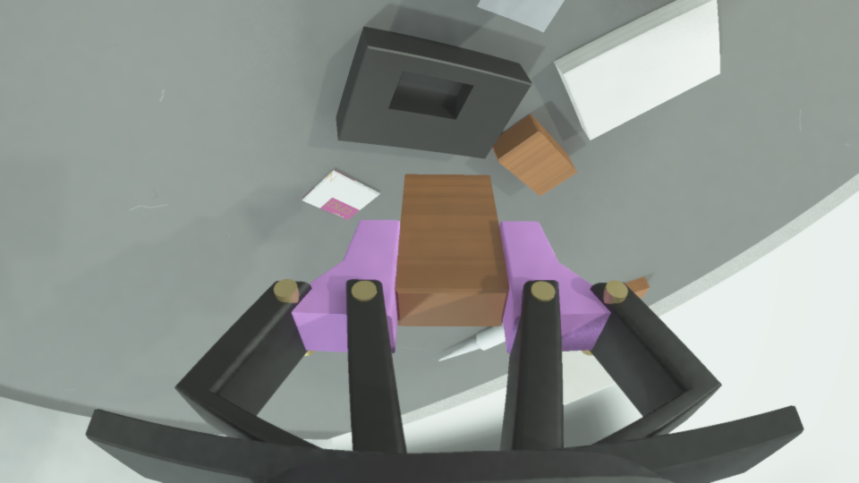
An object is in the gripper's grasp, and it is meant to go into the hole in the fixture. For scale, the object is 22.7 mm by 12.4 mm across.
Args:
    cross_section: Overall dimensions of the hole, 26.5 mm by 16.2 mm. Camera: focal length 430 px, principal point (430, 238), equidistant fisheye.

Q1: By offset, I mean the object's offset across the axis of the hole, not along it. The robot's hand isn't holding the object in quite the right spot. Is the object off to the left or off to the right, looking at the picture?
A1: It's off to the left.
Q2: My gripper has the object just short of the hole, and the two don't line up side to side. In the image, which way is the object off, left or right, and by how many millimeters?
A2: Left, 4.5 mm
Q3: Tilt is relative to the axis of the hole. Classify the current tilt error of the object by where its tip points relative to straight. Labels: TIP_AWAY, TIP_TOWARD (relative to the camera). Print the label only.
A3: TIP_AWAY
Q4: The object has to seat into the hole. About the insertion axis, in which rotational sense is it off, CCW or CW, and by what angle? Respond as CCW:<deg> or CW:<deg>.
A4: CCW:20
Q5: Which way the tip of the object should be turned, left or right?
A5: It should be turned to the left.
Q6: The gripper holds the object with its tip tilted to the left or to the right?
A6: The tip is tilted to the right.
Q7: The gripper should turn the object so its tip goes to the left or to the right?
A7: So the tip goes to the left.
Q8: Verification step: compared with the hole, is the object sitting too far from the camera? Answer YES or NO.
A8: NO
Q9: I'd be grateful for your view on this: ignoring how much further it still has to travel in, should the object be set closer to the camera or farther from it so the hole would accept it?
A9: farther
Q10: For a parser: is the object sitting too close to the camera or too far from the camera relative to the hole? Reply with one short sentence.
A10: It is too close to the camera.
